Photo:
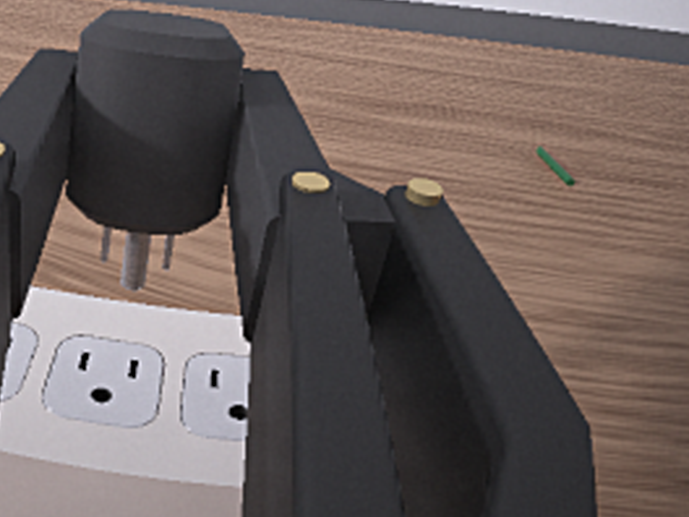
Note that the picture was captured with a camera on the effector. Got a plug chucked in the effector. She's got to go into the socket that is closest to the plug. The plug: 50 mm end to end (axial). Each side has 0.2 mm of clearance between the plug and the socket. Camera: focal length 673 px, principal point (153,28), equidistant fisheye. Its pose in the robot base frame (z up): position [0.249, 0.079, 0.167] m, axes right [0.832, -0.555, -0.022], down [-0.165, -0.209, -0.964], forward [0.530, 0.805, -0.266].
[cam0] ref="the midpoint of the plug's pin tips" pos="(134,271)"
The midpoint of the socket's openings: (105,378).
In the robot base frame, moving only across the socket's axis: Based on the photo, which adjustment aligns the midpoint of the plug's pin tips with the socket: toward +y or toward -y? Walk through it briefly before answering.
Move to the right ≈ -4.3 mm, along [0.82, -0.56, -0.11]
Move away from the viewer ≈ 10.8 mm, along [0.57, 0.82, 0.01]
y: -4.3 × -0.56 + 10.8 × 0.82 = 11.3 mm
=> +y
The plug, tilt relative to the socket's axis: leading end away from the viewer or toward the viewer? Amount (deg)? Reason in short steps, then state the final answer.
If it were straight, the plug would be seen about 53° from end-on
It's seen about 62° from end-on
Its back end leans 62 - 53 = 9° away from the viewer, so its leading end points toward the viewer
=> 9° toward
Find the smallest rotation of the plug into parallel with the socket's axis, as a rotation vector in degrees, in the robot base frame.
[6, -6, -1]
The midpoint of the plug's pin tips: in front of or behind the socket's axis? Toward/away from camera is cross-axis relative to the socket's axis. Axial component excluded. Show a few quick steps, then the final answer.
Leading end at (134,271), socket at (105,378)
Gap along the axis ≈ 43.2 mm
Pushed straight in, it lands at (120,411)
Its miss has a component of 31.4 px toward the viewer
Scale that way ≈ 2.91 px/mm
Offset = 31.4 / 2.91 = 10.8 mm
=> in front
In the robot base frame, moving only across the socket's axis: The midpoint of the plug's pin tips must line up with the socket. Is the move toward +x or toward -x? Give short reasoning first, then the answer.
Move to the right ≈ -4.3 mm, along [0.82, -0.56, -0.11]
Move away from the viewer ≈ 10.8 mm, along [0.57, 0.82, 0.01]
x: -4.3 × 0.82 + 10.8 × 0.57 = 2.6 mm
=> +x
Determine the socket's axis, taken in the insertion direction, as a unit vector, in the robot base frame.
[-0.09, 0.07, -0.99]
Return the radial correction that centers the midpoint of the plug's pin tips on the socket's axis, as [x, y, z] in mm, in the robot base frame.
[2.6, 11.3, 0.6]
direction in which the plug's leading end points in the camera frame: [-0.12, 0.98, 0.13]
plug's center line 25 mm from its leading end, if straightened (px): (144,162)
